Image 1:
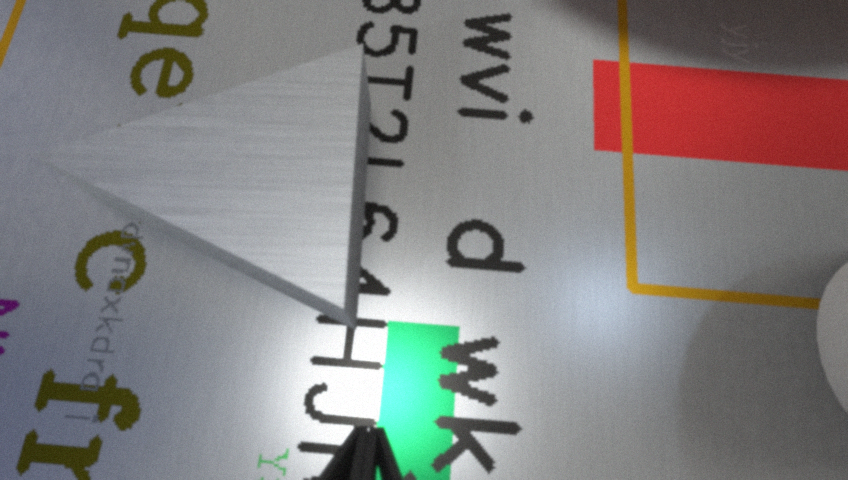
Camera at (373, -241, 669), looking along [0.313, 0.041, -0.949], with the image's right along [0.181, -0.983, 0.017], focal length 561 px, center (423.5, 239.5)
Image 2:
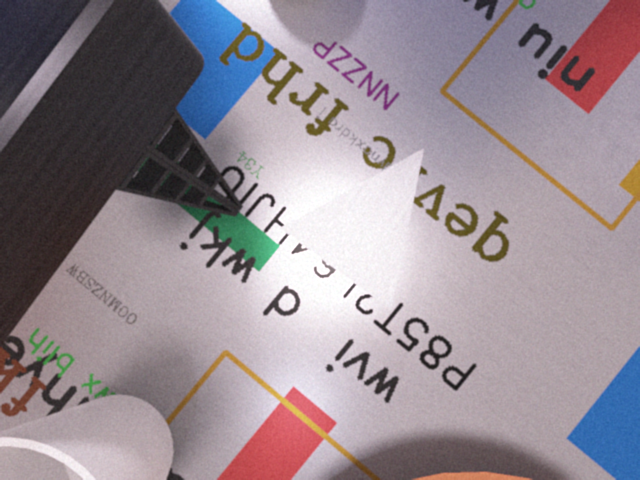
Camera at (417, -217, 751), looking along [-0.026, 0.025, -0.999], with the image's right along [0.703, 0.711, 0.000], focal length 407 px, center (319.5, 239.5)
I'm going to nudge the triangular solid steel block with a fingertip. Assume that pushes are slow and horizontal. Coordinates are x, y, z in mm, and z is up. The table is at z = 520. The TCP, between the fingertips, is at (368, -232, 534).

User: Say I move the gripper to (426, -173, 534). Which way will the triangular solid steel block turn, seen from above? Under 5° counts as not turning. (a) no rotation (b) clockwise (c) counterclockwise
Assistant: b
